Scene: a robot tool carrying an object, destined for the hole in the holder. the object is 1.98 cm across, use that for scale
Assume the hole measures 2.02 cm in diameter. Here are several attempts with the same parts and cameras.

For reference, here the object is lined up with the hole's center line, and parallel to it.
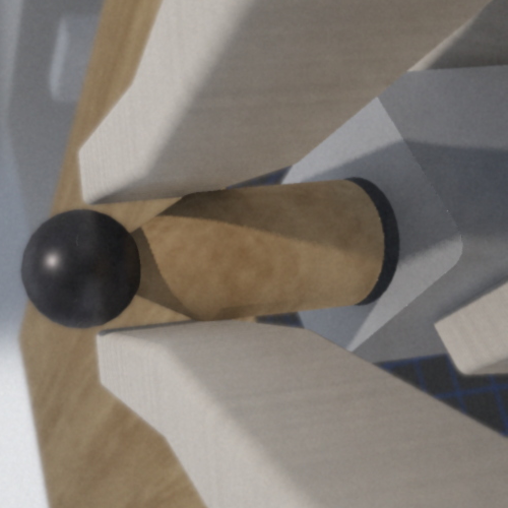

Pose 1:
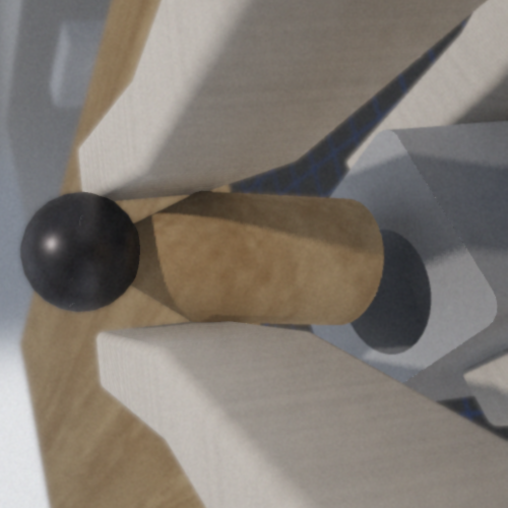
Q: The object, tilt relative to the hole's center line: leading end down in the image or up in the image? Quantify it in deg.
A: down, 7°
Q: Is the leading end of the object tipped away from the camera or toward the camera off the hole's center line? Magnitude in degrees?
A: away, 1°
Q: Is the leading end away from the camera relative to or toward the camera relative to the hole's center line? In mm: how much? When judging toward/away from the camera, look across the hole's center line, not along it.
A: toward, 1 mm
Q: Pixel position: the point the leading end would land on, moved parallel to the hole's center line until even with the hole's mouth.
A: (381, 258)

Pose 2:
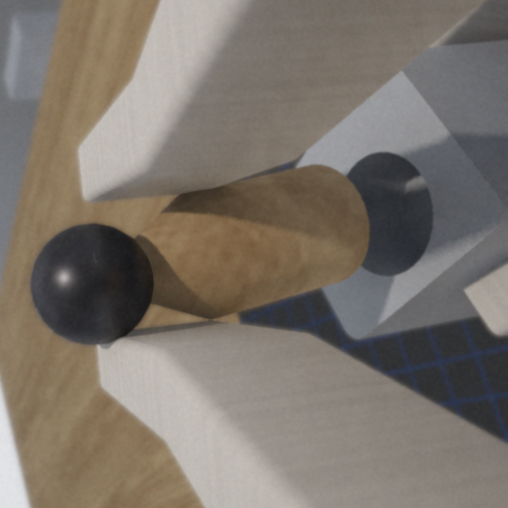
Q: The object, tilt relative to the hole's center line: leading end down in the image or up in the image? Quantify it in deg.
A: up, 5°
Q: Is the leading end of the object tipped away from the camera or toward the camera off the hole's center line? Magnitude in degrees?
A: away, 6°
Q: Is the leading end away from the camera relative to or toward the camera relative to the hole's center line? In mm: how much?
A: away, 3 mm
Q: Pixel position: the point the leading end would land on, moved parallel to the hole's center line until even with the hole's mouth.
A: (367, 217)

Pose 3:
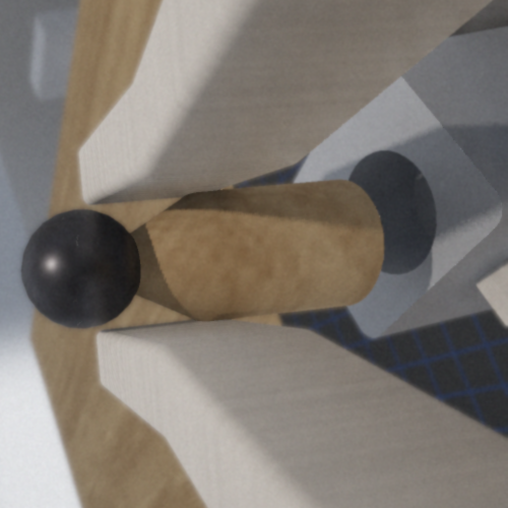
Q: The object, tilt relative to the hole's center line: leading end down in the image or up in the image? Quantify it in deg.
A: down, 7°
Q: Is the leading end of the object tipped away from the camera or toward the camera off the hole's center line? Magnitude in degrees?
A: 0°
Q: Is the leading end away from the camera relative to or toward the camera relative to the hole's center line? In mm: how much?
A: toward, 1 mm
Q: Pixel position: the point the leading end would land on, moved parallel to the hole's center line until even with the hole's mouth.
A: (396, 230)

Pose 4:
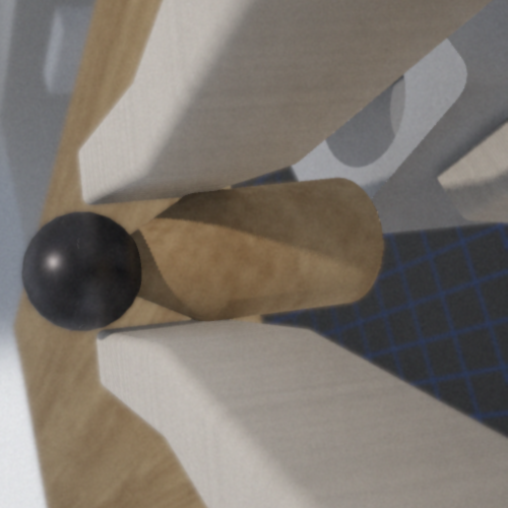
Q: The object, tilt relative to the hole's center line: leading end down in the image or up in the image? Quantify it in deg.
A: up, 1°
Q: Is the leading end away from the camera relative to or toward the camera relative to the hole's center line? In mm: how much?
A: toward, 6 mm
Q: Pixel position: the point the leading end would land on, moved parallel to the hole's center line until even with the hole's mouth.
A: (386, 236)

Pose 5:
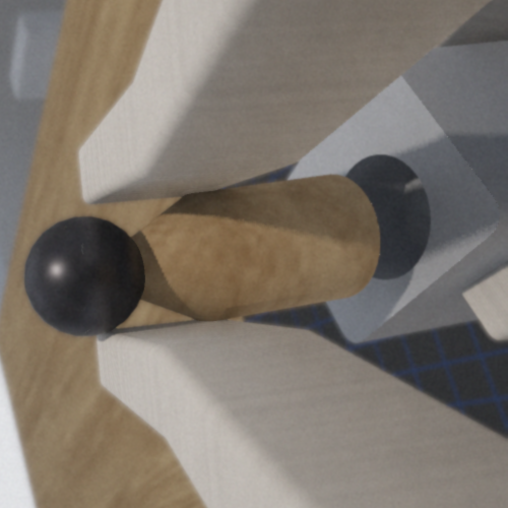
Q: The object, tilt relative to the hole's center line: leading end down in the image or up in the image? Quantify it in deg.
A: 0°
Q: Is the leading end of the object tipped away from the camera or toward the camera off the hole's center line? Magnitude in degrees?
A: 0°
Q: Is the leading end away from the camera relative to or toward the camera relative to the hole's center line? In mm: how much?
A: 0 mm
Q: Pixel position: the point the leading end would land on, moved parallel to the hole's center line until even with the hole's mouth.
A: (378, 229)

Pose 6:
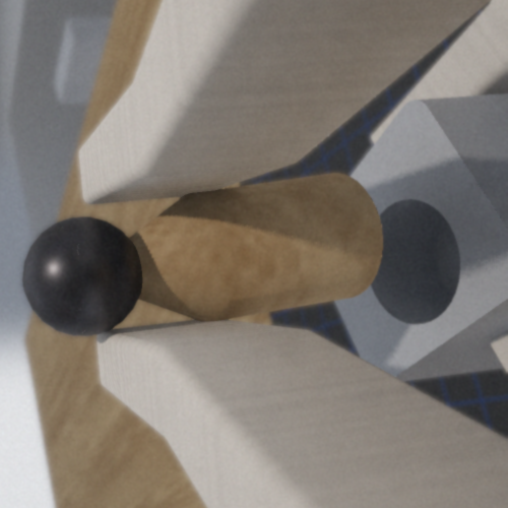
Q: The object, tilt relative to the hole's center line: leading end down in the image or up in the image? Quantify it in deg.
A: up, 3°
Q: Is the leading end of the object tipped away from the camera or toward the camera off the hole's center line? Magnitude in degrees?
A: away, 1°
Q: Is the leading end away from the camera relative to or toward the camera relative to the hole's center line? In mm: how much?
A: 0 mm
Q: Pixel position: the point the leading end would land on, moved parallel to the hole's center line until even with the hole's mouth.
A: (408, 229)

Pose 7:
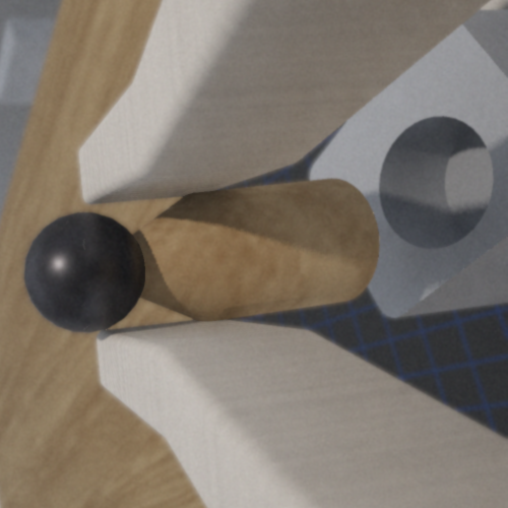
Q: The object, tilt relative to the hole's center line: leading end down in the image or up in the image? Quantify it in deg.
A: up, 2°
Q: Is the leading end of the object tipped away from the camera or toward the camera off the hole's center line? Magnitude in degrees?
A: toward, 2°
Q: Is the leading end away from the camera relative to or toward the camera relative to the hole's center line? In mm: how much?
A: away, 6 mm
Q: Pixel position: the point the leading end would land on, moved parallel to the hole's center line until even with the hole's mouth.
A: (400, 234)
